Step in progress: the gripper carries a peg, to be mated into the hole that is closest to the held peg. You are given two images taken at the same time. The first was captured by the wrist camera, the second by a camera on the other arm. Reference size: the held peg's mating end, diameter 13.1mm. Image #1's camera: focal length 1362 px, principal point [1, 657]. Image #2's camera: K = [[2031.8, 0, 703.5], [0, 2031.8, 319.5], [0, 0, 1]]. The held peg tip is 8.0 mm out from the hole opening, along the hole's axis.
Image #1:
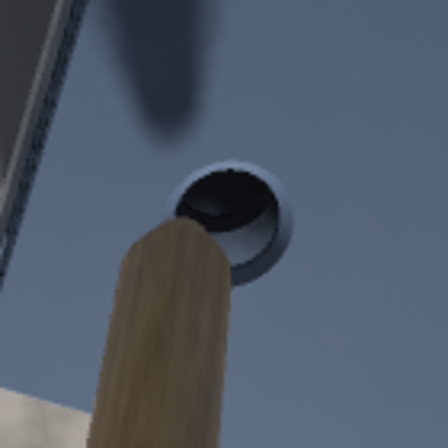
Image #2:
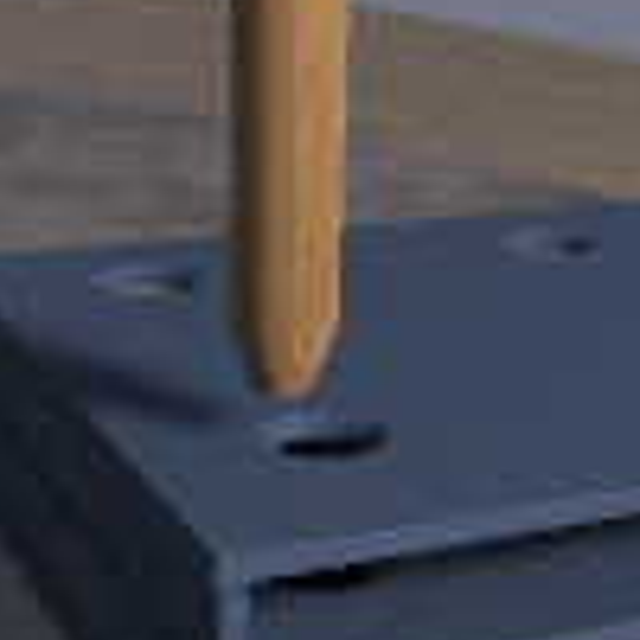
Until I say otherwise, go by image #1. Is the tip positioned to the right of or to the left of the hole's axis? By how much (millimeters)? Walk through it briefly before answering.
Tip at [179, 245], hole at [227, 226]
Gap along the axis ≈ 8.0 mm
Pushed straight in, it lands at [178, 220]
Its miss has a component of 48.1 px to the left
Scale that way ≈ 8.12 px/mm
Offset = 48.1 / 8.12 = 5.9 mm
So: Left, 5.9 mm

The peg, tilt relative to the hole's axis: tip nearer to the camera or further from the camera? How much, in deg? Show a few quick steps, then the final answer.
Tip at [179, 245]
30 mm back along its center line: [160, 386]
If it were straight, that would be at [186, 358]
The difference has a component of 25.5 px further from the camera
At about 8.6 px/mm, that's 25.5 / 8.6 = 3.0 mm
Its rear end leans asin(3.0 / 30) = 6° that way, so its tip points nearer to the camera
So: Nearer, 6°

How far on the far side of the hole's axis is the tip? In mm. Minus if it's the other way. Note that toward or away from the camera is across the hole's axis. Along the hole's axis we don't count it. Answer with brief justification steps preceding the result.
Image #1: tip at [179, 245], hole at [227, 226]
Image #2: tip at [281, 383], hole at [323, 434]
Let g be the gap along the axis, d the offset away from image #1's camera, and s the offset to the right in image #1
s ≈ -5.9 mm
In image #1 it looks 1.1 mm out along the axis: 0.37 g + 0.93 d + 0.04 s = 1.1
In image #2 it looks 6.2 mm out along the axis: 0.93 g - 0.24 d + 0.28 s = 6.2
Solving: g = 8.0 mm, d = -1.7 mm
So: -1.7
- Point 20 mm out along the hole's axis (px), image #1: [236, 293]
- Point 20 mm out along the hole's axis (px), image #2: [326, 283]
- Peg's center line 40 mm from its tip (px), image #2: [288, 77]
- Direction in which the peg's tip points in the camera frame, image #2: [-0.11, 0.90, 0.43]
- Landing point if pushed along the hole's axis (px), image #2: [280, 443]
